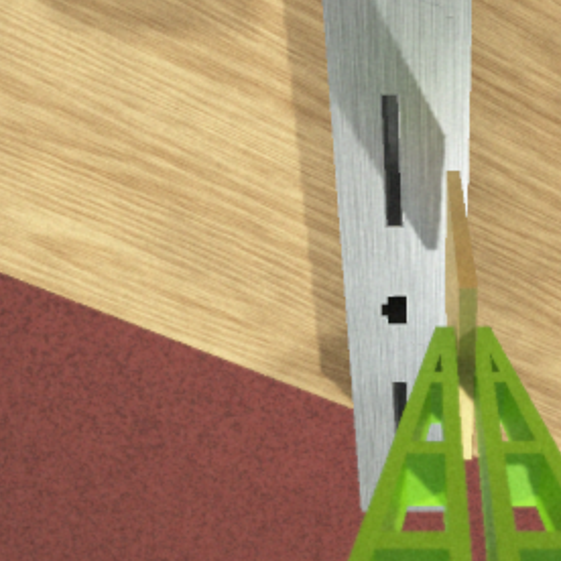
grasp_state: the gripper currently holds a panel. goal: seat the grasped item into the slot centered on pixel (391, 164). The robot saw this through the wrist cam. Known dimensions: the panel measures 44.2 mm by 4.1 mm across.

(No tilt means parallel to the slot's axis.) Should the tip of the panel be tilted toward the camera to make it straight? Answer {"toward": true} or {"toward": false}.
{"toward": true}

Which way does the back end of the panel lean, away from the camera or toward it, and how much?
Toward the camera, 7 degrees.

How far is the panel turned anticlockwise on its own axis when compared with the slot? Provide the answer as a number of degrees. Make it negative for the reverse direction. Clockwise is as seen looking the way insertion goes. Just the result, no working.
-1

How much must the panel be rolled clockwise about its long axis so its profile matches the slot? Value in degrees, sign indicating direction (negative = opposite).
-1

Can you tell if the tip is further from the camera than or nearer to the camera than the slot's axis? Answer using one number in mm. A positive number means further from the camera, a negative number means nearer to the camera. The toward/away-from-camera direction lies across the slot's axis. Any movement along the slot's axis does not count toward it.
+19.1

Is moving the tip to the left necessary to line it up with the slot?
yes

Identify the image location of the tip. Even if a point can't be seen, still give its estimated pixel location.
(451, 237)

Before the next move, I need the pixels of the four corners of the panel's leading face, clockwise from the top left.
(446, 170), (459, 170), (456, 299), (444, 299)

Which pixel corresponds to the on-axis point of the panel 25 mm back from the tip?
(455, 269)

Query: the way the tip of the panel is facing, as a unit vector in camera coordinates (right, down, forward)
[0.00, -0.42, 0.91]

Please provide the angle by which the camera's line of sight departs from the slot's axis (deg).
23

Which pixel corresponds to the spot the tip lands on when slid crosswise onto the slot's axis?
(390, 182)

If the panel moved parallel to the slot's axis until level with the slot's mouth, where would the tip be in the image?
(450, 217)

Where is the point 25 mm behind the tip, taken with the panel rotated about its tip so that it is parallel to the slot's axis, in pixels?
(455, 277)
